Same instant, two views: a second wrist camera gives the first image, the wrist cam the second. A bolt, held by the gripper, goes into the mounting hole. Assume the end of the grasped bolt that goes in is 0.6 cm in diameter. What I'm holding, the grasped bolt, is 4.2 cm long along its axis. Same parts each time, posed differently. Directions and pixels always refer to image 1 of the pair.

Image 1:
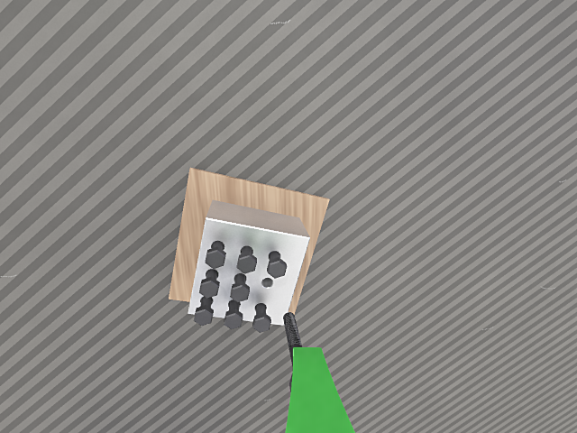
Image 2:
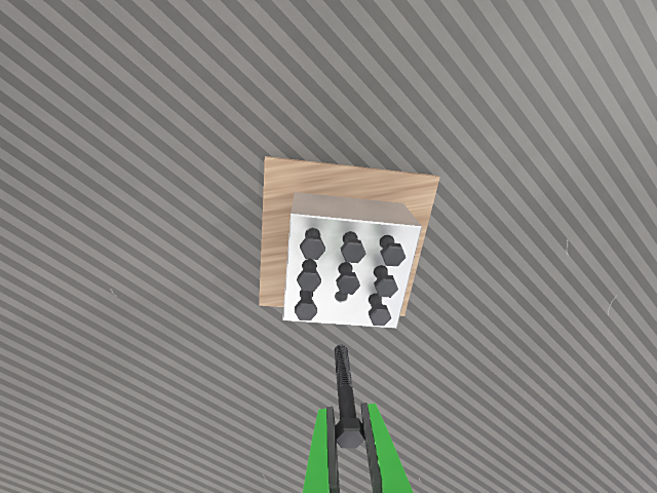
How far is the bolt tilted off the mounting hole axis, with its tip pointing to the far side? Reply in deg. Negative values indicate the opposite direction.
0
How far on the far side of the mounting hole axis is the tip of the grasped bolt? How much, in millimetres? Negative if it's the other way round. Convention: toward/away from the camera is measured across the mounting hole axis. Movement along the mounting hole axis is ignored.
4
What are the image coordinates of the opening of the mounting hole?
[267, 283]
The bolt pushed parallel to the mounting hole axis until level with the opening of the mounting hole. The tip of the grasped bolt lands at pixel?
[282, 286]

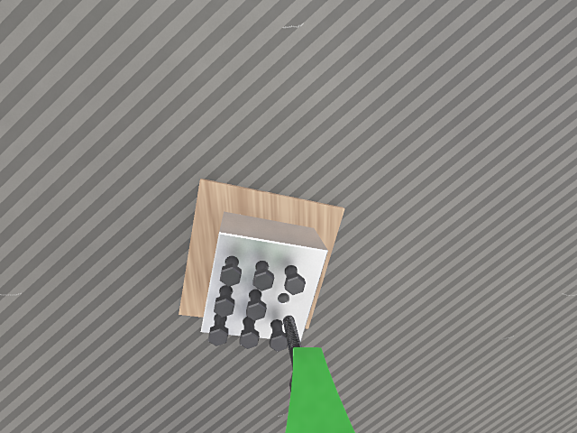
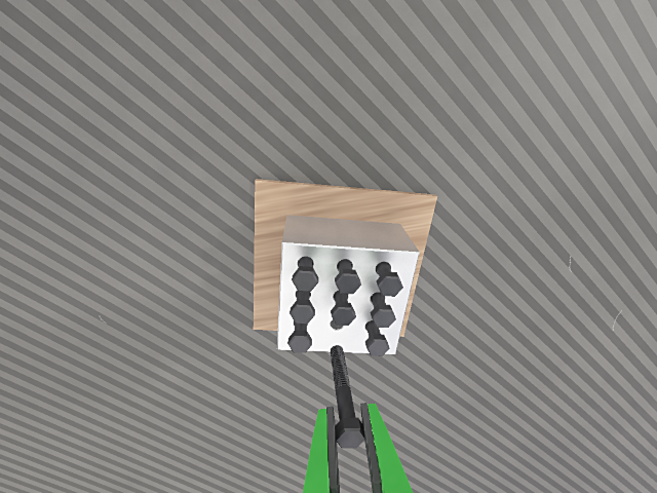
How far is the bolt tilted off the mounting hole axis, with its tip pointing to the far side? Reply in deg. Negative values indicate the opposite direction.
2
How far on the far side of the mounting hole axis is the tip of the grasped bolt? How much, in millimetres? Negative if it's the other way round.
1
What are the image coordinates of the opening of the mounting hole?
[283, 298]
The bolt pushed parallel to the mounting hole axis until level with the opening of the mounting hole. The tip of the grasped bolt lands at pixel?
[284, 300]
